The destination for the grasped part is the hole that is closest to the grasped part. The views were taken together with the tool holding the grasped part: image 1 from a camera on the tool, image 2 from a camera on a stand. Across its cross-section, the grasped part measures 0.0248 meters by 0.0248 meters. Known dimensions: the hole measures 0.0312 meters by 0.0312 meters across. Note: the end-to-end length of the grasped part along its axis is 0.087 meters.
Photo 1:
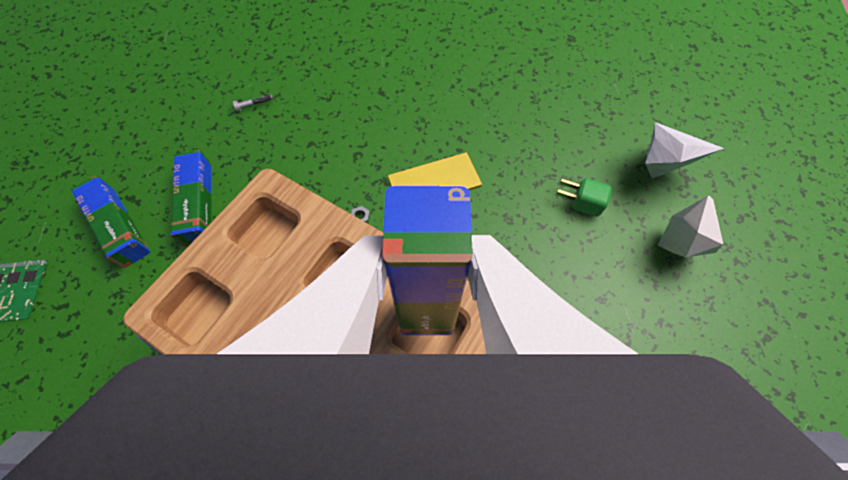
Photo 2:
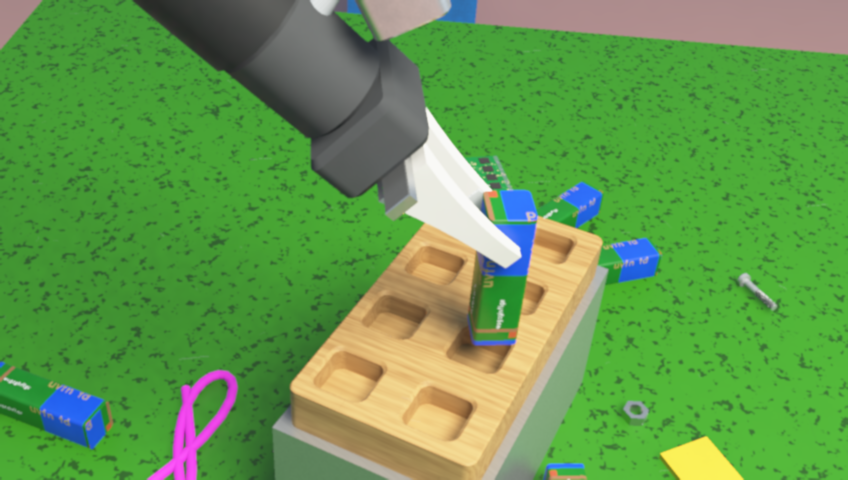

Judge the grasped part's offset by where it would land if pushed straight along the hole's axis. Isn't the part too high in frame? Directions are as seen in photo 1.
Yes
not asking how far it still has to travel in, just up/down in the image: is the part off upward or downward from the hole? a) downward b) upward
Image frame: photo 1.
b
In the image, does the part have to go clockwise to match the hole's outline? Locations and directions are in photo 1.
Yes.
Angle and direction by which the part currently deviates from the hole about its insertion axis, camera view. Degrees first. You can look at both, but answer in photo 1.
32° counterclockwise
